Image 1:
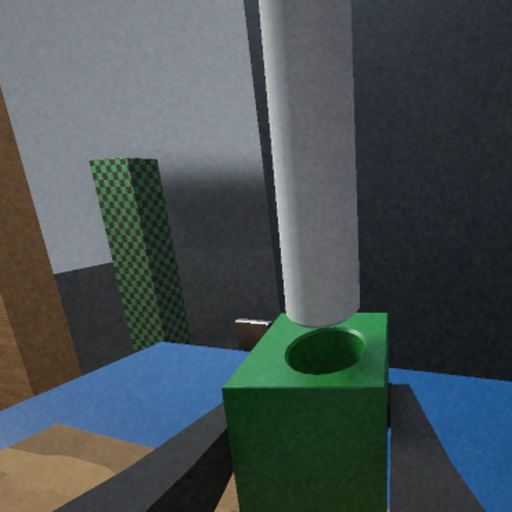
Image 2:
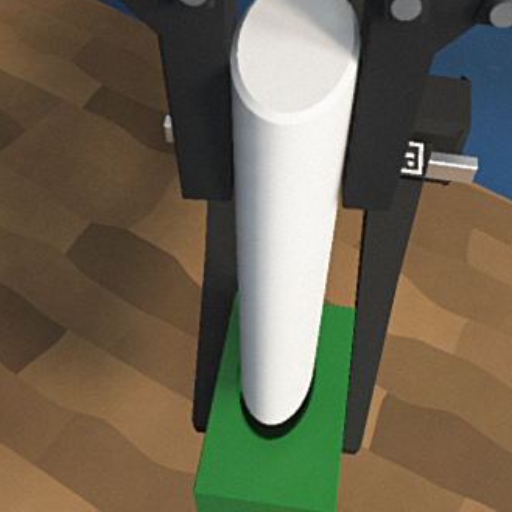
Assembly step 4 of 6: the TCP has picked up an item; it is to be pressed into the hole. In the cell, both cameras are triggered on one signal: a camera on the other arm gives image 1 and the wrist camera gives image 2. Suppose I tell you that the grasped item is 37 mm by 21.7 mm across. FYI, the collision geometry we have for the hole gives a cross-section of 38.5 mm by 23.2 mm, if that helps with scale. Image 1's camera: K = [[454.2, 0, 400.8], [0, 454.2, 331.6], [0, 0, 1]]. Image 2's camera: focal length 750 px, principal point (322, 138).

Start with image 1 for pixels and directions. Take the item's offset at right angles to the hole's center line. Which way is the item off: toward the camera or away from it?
Away from the camera, 1.5 mm.
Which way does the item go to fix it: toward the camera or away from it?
Toward the camera, 1.5 mm.
